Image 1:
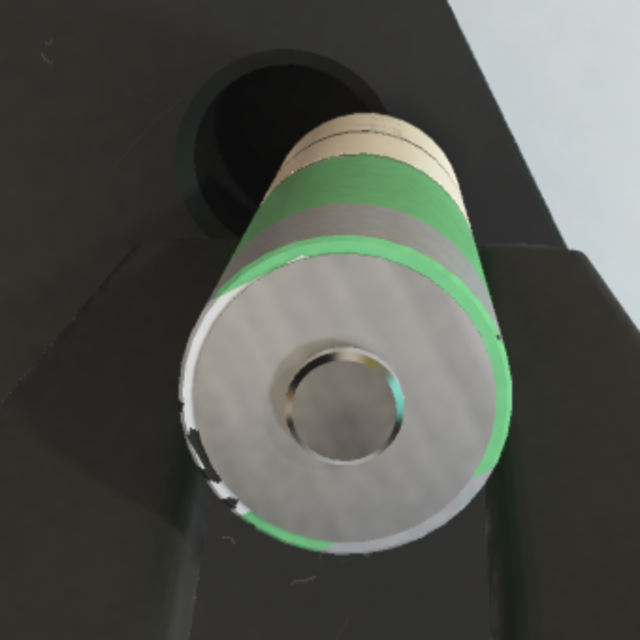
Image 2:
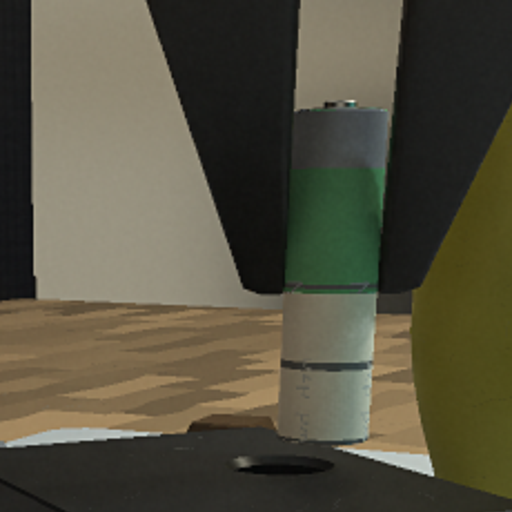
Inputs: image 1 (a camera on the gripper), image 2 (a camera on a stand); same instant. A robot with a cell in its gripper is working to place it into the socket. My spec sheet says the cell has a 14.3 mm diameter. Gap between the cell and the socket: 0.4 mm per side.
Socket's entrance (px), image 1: [287, 162]
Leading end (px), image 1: [366, 206]
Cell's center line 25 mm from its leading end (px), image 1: [359, 276]
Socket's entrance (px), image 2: [279, 464]
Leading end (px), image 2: [321, 439]
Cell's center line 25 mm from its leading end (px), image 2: [330, 279]
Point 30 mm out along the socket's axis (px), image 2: [286, 275]
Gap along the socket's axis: 5 mm
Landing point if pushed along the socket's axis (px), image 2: [320, 467]
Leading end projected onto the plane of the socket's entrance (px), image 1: [368, 195]
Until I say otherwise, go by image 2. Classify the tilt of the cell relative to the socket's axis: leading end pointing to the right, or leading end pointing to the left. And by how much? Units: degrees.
Left, 1 degree
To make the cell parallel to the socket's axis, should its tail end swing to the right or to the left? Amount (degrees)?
Left, 1 degree
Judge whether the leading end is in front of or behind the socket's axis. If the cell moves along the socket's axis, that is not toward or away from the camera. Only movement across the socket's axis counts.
In front
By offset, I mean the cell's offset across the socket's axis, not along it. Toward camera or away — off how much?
2 mm toward the camera.
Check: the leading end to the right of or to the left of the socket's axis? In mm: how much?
Right, 7 mm
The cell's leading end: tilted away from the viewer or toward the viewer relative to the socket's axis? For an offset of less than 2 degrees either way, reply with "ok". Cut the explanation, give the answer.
ok
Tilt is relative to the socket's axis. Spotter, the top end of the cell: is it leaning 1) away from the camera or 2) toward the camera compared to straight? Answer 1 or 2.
1
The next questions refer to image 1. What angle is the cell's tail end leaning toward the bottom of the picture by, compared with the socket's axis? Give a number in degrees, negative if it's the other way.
-1
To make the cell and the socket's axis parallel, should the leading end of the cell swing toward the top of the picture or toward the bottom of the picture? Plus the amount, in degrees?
Up, 1 degree
